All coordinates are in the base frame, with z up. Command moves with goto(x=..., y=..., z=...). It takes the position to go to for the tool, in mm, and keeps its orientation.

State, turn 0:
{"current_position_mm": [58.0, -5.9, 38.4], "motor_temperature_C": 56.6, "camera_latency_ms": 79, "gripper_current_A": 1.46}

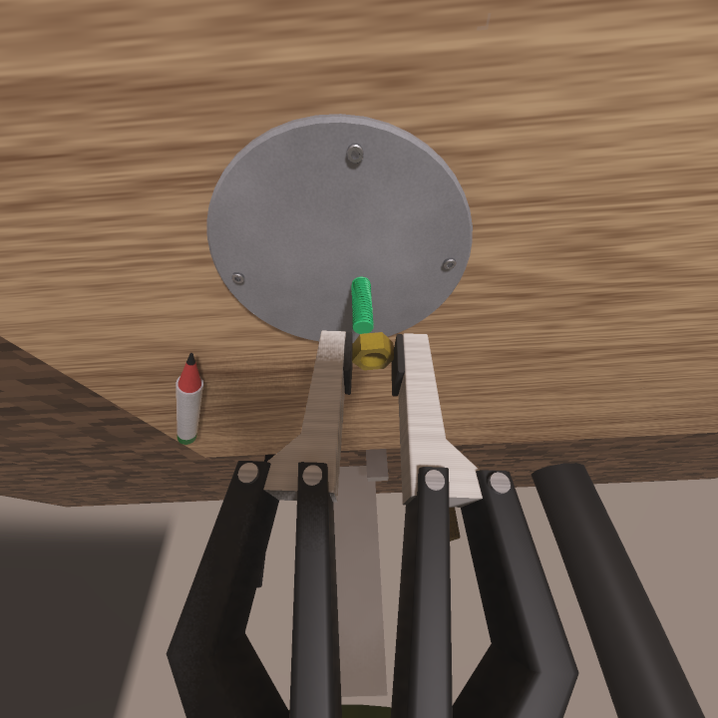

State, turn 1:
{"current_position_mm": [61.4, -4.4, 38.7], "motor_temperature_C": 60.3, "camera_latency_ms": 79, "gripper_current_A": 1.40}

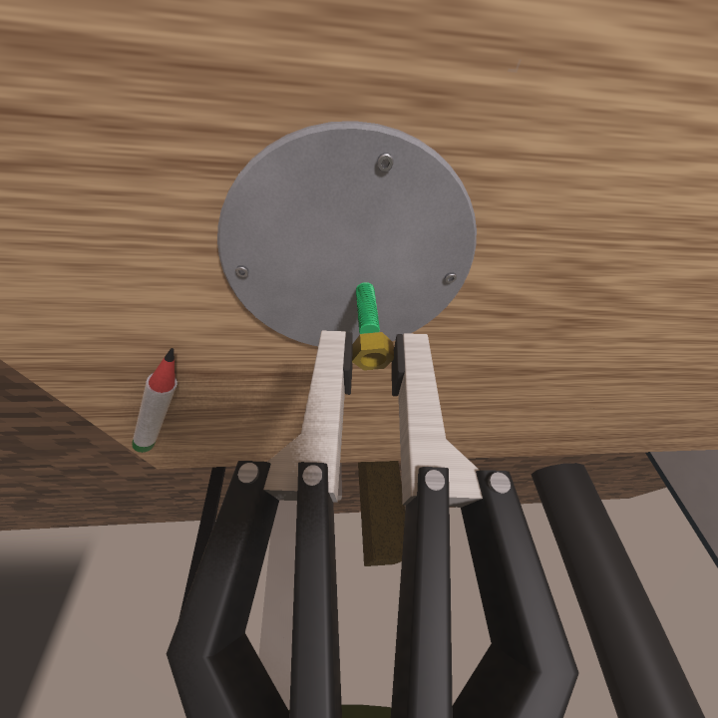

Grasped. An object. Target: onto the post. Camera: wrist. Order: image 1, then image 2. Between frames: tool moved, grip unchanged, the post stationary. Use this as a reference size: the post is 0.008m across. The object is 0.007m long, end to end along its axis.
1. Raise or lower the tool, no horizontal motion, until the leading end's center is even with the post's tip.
goto(x=61.4, y=-4.4, z=30.1)
